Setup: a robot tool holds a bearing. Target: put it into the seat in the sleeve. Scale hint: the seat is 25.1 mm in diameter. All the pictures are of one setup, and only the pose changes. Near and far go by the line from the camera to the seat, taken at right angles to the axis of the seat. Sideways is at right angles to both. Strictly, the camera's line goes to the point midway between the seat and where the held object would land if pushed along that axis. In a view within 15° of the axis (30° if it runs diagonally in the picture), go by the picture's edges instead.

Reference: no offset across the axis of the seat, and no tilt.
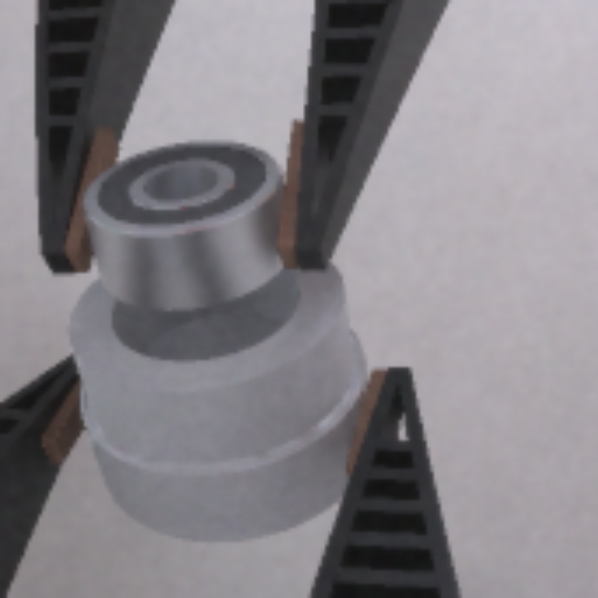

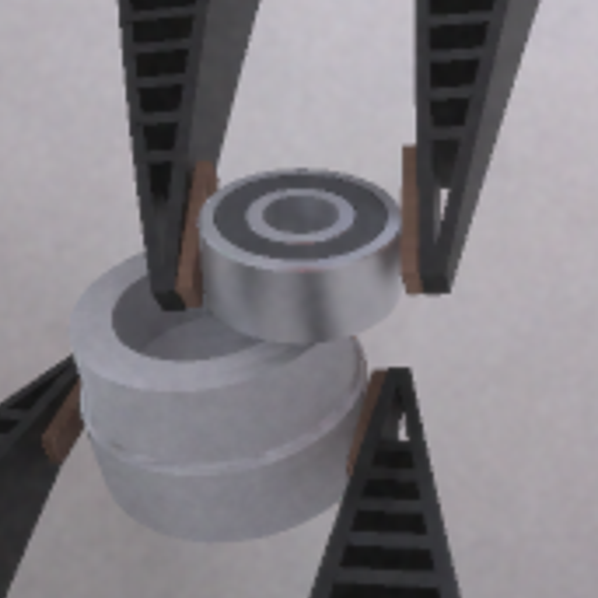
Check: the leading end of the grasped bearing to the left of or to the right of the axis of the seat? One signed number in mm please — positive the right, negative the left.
+12.8

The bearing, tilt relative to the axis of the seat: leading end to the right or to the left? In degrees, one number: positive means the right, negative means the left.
-6
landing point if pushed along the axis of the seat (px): [305, 303]

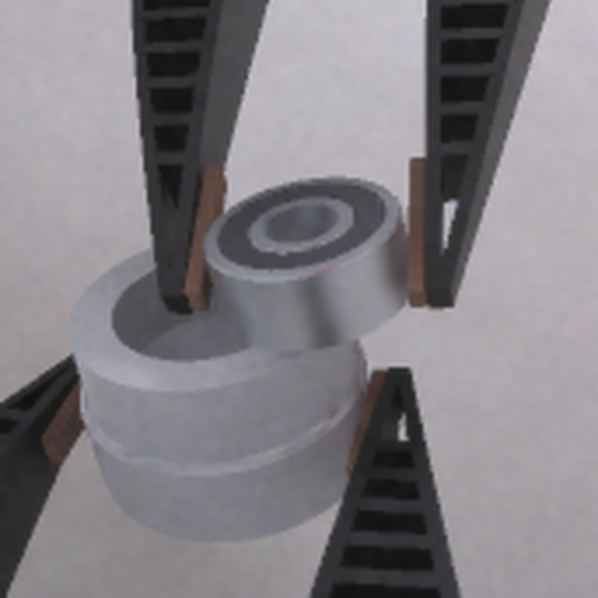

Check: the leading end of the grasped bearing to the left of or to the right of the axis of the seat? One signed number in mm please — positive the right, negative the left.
+14.6

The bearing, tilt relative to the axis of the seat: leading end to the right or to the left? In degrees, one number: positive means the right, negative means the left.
+5
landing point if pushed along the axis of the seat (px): [319, 300]

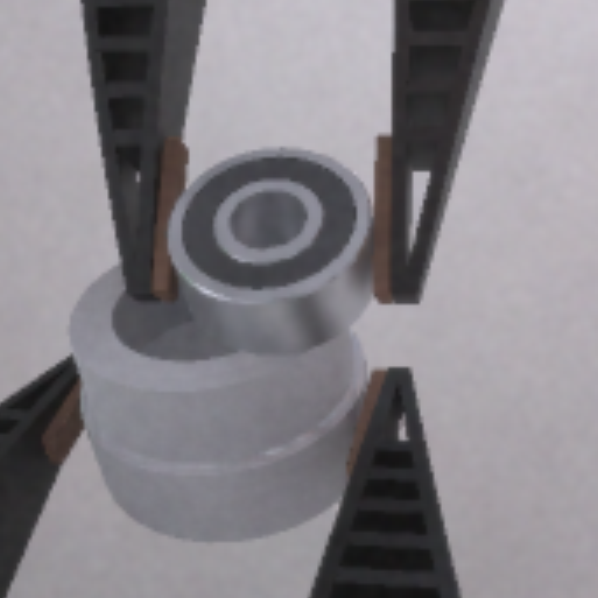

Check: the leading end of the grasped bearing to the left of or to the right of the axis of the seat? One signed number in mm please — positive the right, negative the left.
+10.3

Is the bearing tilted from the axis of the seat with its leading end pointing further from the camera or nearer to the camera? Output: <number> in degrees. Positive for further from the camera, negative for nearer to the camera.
+19

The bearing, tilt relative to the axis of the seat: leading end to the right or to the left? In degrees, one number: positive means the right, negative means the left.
+4
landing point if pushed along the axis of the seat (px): [285, 301]

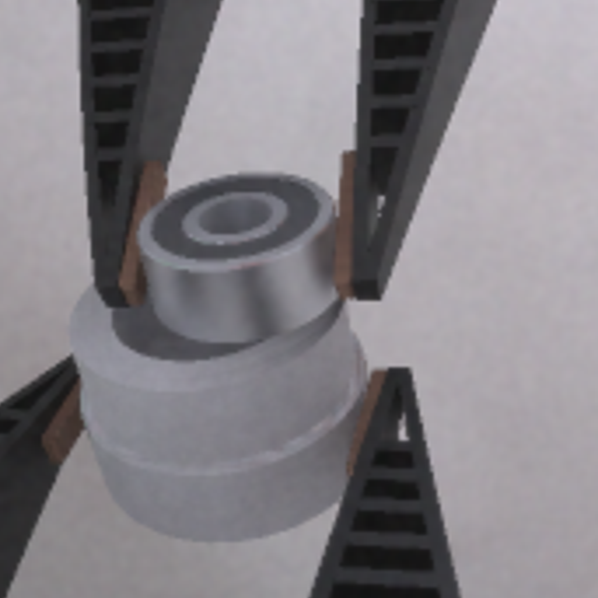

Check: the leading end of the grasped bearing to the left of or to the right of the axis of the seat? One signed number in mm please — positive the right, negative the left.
+5.9

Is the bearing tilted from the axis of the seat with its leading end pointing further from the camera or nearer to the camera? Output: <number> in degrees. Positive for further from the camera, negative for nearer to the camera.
-1

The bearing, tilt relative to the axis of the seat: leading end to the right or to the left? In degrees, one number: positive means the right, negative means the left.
+1
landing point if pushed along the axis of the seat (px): [251, 301]
